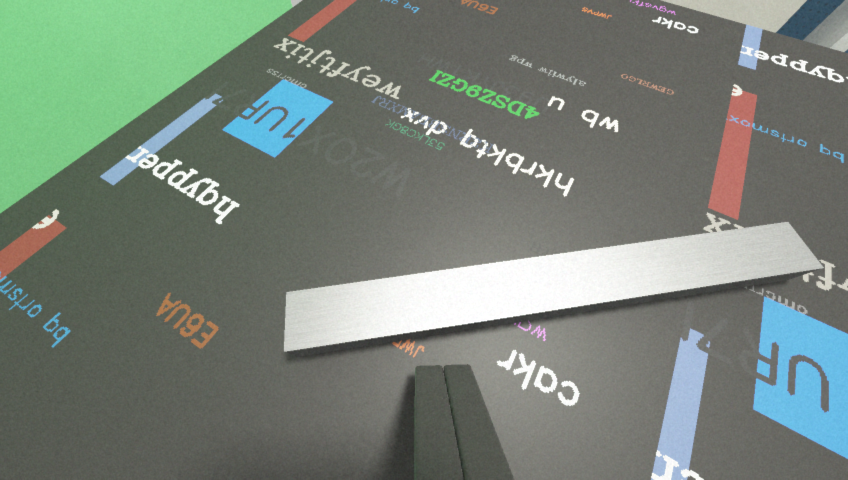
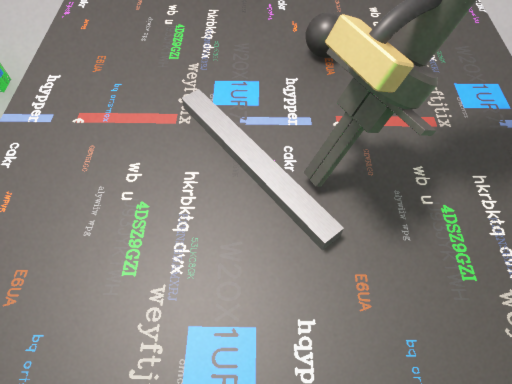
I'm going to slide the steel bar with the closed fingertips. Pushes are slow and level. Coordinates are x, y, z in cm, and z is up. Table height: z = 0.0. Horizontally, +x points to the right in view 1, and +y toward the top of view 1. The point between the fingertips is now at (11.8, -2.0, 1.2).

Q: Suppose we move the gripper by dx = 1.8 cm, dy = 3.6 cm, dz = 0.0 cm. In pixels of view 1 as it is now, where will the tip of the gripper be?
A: (481, 292)

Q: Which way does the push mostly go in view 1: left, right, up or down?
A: up

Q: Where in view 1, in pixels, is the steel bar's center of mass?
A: (556, 285)

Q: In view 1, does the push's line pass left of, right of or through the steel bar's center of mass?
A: Left of it

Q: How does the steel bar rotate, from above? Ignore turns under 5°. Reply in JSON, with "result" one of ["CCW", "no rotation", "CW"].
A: {"result": "CW"}

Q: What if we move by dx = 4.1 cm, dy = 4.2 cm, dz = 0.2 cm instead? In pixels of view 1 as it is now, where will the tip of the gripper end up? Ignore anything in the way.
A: (528, 277)

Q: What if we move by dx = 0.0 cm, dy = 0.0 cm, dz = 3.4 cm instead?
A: (450, 368)
